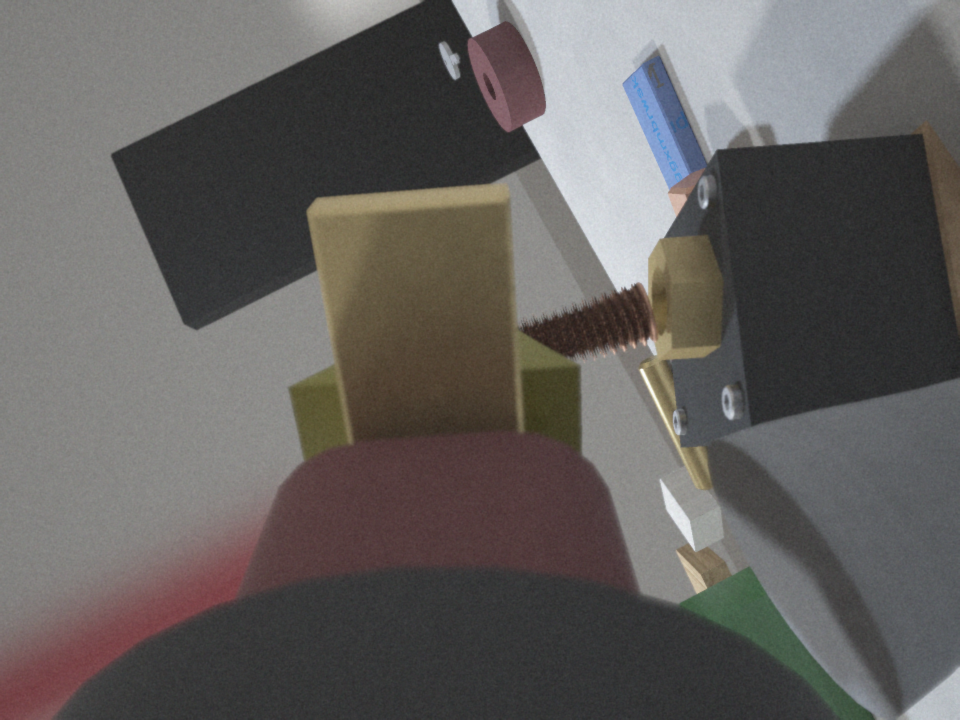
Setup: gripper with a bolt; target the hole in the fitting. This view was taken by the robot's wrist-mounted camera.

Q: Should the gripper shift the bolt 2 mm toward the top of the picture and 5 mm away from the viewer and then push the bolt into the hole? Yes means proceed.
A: No. Tilt the bolt's back end 13 degrees toward the top of the picture and 4 degrees toward the viewer, pivoting on its tip. Then make that move, and guide it straight in.
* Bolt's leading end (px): (649, 311)
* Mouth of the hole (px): (659, 301)
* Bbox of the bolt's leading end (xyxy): [639, 281, 658, 341]
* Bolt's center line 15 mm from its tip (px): (570, 334)
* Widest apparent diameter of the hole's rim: 70 px
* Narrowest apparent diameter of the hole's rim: 15 px
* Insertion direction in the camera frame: [1.00, -0.07, -0.04]
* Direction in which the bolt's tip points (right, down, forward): [0.95, -0.29, -0.12]
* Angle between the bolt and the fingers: 90 degrees
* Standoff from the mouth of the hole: 3 mm
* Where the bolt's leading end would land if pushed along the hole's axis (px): (665, 310)
